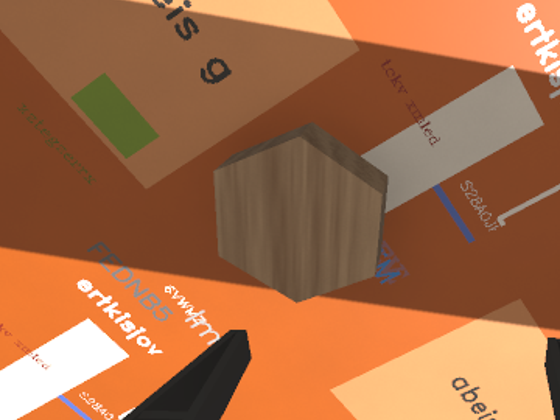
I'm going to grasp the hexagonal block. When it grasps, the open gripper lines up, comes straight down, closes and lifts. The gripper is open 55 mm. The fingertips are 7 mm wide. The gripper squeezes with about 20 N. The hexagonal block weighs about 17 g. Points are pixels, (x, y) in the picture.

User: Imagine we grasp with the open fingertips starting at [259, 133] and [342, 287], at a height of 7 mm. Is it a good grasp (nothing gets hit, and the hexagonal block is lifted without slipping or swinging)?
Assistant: Yes.
